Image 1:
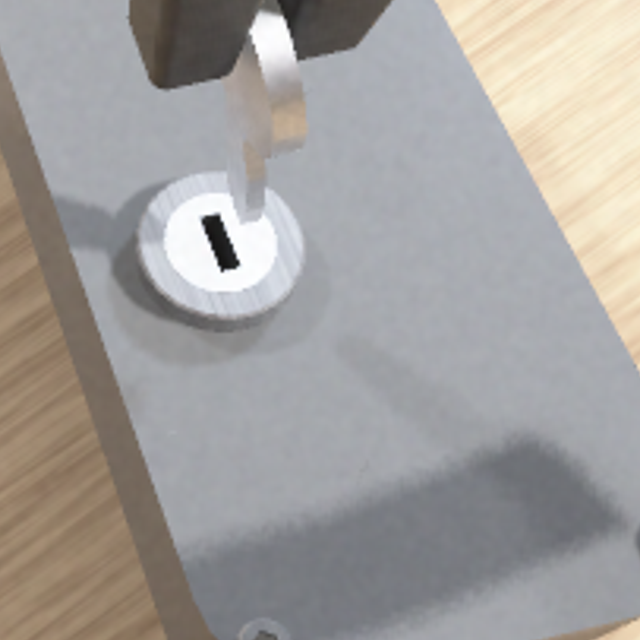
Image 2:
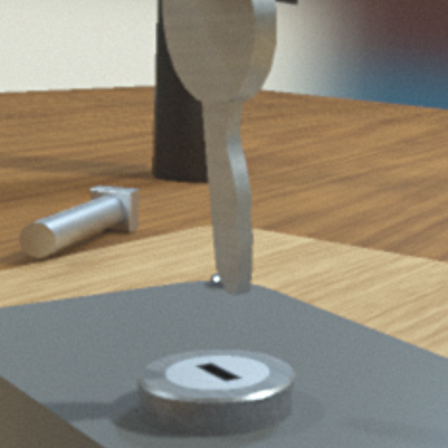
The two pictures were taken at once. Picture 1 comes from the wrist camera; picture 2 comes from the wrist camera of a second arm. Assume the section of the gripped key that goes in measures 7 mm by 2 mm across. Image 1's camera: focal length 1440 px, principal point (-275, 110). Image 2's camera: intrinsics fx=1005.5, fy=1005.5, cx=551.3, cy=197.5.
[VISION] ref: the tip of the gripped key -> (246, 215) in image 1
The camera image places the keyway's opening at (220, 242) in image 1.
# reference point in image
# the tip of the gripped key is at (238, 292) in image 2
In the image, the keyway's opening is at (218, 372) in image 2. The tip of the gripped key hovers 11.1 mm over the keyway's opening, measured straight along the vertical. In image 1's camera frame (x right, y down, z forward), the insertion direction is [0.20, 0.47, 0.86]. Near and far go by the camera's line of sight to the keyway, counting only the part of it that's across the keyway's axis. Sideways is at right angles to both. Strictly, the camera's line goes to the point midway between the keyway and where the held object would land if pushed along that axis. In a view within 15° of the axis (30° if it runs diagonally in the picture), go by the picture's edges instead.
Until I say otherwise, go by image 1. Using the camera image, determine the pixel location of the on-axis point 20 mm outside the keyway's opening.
(236, 171)
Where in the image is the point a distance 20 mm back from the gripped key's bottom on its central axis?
(246, 126)
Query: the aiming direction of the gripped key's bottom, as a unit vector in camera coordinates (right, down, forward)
[0.29, 0.52, 0.81]
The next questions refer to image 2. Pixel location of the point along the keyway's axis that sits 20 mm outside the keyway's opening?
(223, 223)
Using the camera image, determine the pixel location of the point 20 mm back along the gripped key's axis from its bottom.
(226, 139)
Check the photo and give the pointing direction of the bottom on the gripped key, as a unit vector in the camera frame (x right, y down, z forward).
[0.02, 0.99, 0.16]
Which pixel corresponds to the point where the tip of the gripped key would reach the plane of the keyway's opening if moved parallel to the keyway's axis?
(235, 374)
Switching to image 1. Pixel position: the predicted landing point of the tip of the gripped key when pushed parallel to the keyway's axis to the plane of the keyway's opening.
(236, 252)
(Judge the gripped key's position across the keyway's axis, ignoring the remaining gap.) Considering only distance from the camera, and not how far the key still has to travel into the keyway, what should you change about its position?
Move it farther from the camera
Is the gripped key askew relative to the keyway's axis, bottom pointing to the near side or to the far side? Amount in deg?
2° to the near side
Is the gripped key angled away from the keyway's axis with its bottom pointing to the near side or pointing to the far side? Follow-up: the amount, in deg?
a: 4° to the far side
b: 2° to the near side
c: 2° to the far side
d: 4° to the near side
b
